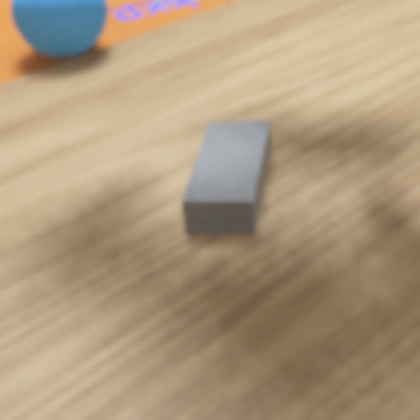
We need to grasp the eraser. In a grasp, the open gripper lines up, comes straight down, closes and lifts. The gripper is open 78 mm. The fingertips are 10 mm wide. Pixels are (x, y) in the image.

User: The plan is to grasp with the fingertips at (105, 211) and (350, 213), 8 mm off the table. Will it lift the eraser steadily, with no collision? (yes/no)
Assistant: yes
